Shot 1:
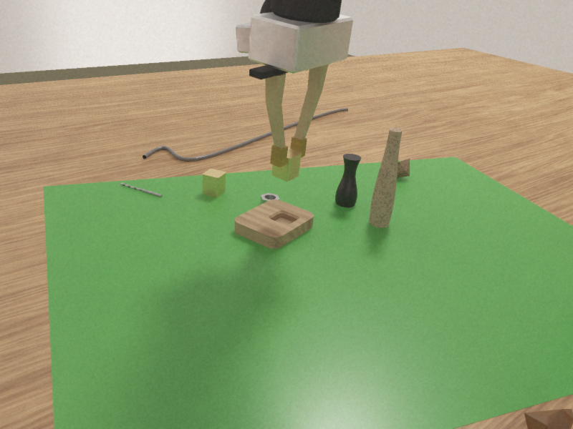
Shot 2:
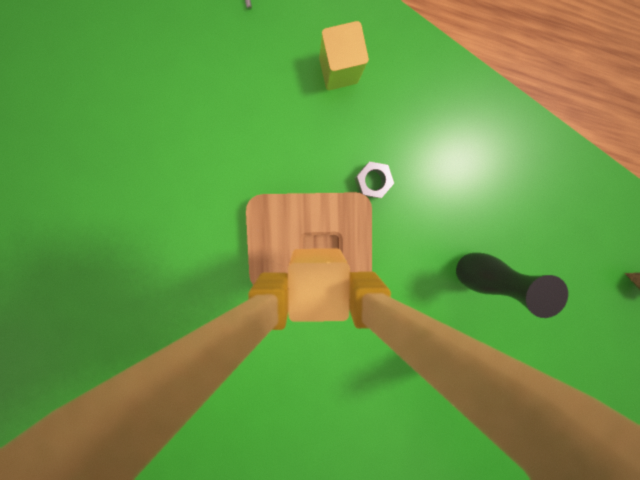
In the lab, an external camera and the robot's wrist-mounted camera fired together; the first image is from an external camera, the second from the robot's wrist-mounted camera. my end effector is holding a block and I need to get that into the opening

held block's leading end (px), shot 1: [285, 175]
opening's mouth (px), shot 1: [284, 217]
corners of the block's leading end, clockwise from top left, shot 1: [270, 174], [283, 168], [299, 175], [287, 181]
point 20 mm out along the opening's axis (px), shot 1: [285, 199]
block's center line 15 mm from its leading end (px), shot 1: [286, 161]
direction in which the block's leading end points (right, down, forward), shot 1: [-0.10, 0.86, 0.49]
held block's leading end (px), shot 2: [317, 272]
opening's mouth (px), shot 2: [321, 253]
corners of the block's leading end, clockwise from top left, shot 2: [292, 248], [341, 248], [341, 295], [293, 296]
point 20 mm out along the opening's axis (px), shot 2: [324, 259]
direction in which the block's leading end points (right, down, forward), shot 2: [-0.03, -0.16, 0.99]
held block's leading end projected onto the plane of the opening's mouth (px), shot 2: [312, 253]
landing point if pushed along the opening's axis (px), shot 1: [281, 219]
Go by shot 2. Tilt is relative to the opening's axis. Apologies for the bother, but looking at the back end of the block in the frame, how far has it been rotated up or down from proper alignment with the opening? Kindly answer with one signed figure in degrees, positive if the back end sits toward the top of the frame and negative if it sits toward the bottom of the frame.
-2.5°
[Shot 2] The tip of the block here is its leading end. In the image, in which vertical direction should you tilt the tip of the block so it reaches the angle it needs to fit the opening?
Down
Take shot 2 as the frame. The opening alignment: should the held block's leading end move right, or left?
right
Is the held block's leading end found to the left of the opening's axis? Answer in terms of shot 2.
yes
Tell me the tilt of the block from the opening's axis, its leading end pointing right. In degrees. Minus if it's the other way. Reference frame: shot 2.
1.7
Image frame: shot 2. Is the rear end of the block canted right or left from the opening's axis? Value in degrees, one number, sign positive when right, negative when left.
-1.7
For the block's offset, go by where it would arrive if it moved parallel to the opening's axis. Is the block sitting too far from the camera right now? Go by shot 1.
No
